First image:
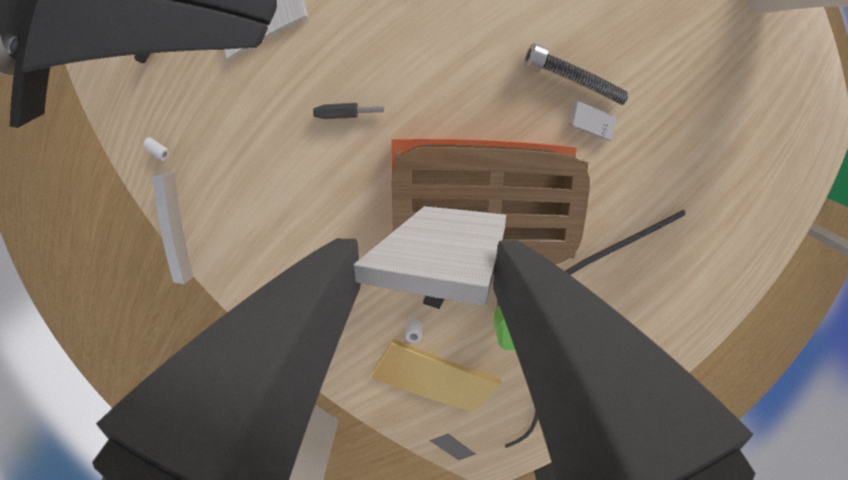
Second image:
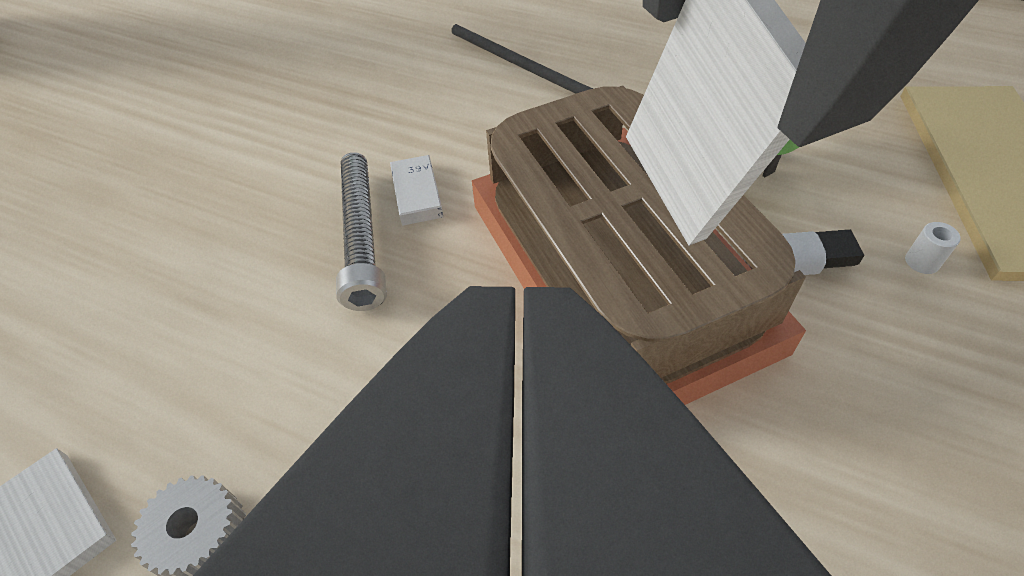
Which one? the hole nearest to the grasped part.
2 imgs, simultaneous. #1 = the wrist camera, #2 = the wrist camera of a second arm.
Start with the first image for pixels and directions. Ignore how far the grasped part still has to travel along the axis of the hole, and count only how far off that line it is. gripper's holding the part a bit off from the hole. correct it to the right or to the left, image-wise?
to the left

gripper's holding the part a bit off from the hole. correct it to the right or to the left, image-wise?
to the left

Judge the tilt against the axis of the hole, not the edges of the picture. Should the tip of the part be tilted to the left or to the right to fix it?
The tip should be tilted to the left.

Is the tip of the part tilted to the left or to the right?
The tip is tilted to the right.
